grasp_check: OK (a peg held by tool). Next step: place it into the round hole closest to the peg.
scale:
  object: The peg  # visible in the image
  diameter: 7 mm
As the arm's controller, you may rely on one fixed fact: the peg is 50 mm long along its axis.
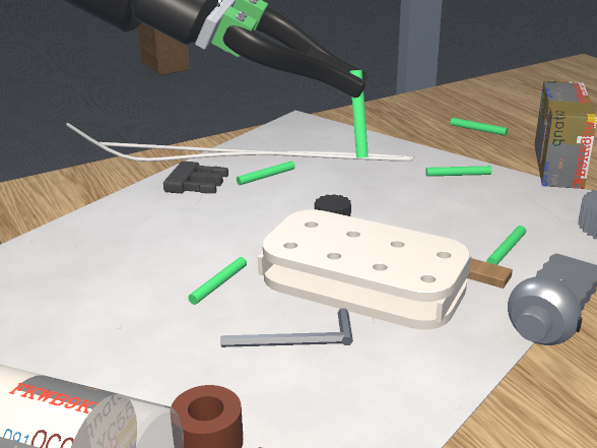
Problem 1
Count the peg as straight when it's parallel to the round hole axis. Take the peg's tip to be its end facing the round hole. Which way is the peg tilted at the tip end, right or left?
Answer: Right
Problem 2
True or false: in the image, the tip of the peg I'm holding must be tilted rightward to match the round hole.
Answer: False
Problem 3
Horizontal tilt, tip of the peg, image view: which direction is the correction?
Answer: Left
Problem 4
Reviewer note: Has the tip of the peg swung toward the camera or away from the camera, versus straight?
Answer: The tip has swung 19° toward the camera.
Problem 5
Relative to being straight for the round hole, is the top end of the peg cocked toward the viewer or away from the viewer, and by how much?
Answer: Away from the viewer, 19°
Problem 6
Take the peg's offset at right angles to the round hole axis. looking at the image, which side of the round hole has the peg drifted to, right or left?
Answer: right
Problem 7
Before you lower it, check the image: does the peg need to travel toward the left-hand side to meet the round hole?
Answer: Yes
